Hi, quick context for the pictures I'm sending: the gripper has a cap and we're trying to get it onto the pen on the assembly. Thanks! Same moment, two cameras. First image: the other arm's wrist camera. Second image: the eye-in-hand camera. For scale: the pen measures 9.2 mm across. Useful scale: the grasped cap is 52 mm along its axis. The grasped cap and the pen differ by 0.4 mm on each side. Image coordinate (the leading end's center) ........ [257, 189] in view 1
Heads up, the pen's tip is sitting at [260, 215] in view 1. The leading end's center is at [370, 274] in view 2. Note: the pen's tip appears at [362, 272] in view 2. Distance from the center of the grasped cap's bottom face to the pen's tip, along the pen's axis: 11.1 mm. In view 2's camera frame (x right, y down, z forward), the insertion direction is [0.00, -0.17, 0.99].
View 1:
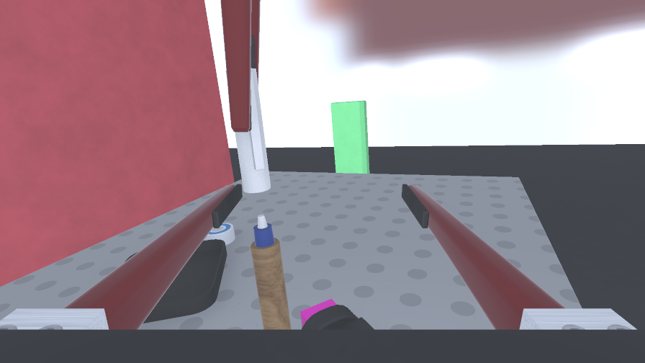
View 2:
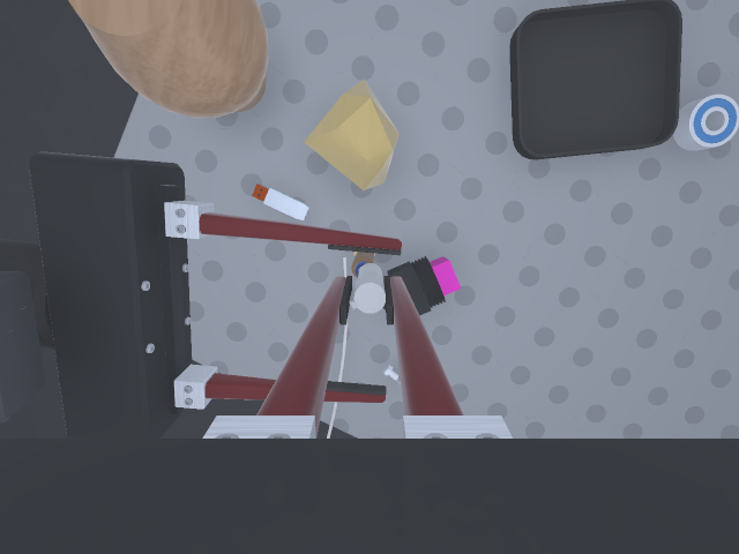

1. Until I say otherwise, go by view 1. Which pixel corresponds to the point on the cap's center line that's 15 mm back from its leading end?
[252, 157]
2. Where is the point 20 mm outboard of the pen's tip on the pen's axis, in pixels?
[254, 172]
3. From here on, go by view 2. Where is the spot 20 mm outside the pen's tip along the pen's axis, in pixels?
[360, 278]
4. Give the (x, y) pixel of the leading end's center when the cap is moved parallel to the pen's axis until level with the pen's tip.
[370, 271]
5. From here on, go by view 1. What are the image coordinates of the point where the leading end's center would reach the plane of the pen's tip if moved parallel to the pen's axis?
[260, 212]
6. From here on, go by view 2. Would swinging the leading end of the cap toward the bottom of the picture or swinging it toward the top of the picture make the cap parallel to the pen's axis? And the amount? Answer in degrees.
0°
